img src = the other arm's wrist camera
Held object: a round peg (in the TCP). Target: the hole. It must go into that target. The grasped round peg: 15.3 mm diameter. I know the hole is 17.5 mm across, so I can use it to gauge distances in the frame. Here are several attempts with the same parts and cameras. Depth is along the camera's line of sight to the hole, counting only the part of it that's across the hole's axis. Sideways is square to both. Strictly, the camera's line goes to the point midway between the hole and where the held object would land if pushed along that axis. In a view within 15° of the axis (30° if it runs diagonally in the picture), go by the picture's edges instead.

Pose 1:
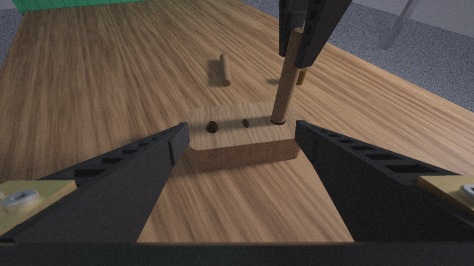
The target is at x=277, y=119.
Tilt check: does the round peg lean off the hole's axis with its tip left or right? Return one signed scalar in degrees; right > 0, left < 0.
0.0

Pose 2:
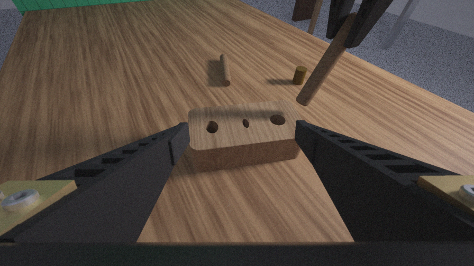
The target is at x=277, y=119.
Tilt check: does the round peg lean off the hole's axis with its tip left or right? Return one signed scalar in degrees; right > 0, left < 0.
-14.6

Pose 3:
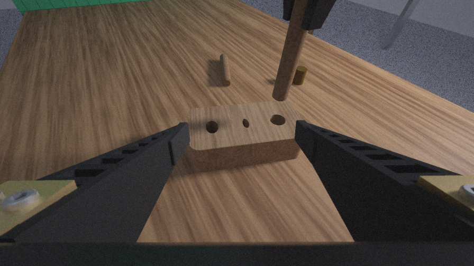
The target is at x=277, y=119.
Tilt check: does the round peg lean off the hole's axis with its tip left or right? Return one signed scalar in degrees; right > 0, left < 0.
-1.2

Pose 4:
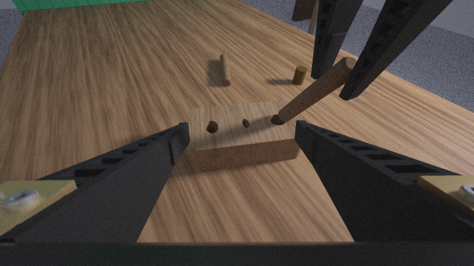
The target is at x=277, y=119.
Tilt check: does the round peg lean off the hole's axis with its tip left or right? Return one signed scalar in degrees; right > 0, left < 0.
-21.3

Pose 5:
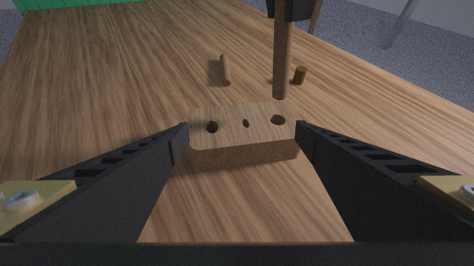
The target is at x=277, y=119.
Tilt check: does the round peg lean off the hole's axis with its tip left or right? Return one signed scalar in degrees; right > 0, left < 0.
9.4

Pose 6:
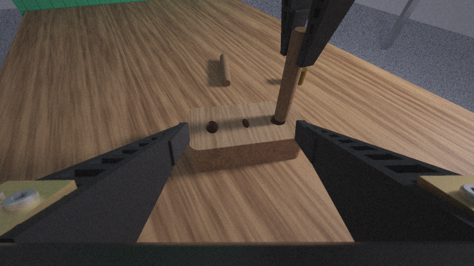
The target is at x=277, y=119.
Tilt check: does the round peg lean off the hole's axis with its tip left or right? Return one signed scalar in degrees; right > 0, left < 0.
1.5

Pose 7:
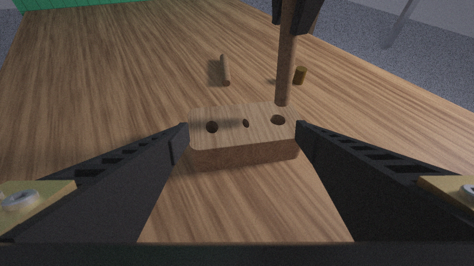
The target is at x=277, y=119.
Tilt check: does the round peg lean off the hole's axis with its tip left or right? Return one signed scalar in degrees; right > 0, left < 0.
8.0
